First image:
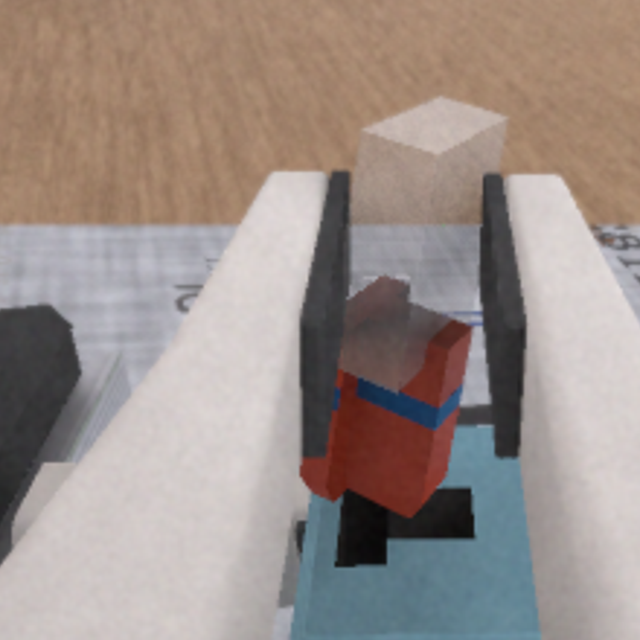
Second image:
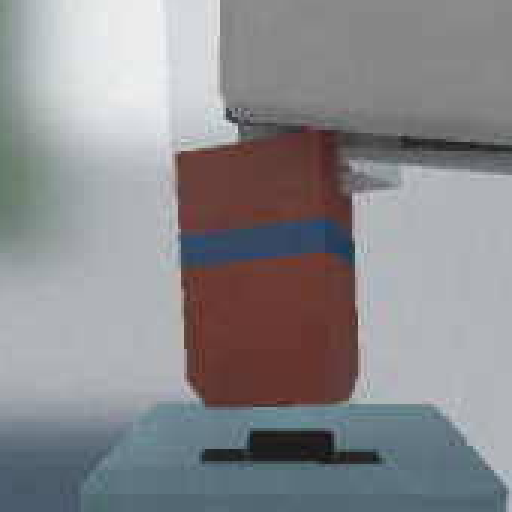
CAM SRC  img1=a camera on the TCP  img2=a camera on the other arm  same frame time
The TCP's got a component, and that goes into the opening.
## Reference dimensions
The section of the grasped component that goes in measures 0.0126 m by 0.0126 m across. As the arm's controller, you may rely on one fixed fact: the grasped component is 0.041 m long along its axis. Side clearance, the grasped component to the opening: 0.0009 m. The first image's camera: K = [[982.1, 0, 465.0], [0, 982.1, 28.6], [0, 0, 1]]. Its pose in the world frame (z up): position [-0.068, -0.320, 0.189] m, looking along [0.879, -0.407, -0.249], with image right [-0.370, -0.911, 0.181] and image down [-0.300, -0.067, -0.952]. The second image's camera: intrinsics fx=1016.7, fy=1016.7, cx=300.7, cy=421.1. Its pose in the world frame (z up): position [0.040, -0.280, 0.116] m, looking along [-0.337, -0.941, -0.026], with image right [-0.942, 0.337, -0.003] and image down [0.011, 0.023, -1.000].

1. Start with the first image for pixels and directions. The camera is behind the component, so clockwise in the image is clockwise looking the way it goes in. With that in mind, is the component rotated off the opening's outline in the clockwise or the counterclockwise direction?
It's rotated off in the clockwise direction.
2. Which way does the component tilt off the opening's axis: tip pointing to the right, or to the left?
Left
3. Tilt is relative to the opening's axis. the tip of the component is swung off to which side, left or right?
left
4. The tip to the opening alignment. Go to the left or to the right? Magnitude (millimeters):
3.1 mm right
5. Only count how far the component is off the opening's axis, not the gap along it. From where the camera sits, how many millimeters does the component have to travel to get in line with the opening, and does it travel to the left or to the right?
3.1 mm, to the right
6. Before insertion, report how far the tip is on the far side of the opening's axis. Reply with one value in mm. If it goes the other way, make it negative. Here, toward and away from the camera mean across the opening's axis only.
-0.4
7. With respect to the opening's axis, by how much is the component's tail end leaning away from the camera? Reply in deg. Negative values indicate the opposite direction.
+3
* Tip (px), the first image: (378, 485)
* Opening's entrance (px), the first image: (407, 513)
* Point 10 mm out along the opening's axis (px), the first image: (408, 434)
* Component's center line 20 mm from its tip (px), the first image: (406, 315)
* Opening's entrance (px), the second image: (290, 444)
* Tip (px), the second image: (296, 403)
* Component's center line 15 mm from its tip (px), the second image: (287, 217)
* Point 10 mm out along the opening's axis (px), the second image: (291, 326)
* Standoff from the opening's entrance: 4.0 mm
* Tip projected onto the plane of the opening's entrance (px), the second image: (296, 452)
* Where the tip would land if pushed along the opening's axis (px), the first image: (378, 516)
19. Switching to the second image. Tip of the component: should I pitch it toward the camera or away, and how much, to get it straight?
Away, 8°
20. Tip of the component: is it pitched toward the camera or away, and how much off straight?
Toward, 8°
